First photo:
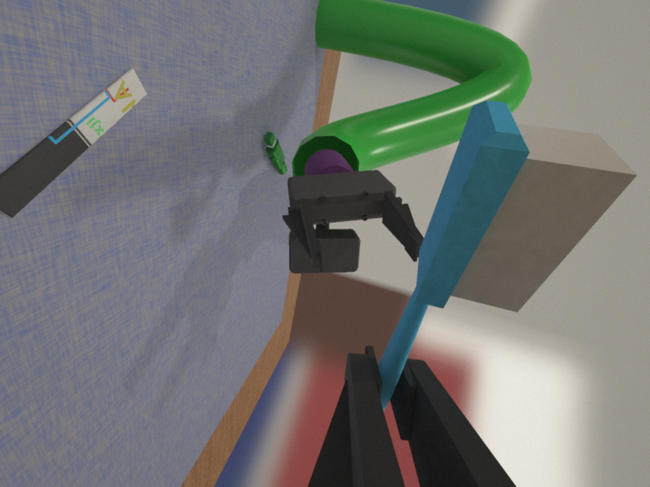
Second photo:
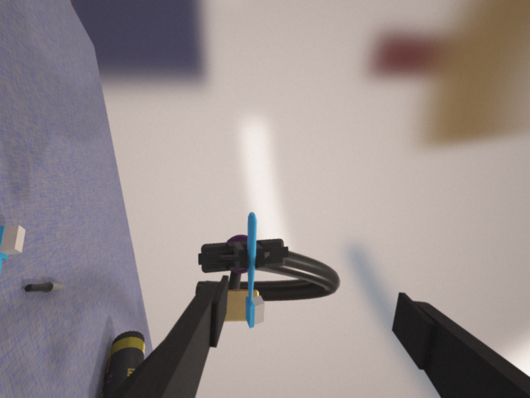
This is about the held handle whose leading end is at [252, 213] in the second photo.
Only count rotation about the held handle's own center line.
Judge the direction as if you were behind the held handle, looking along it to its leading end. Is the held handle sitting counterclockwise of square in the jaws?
No
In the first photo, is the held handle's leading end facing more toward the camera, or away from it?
Away
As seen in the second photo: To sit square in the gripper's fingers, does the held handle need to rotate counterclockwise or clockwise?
Clockwise
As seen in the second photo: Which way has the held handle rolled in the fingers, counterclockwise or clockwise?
Counterclockwise
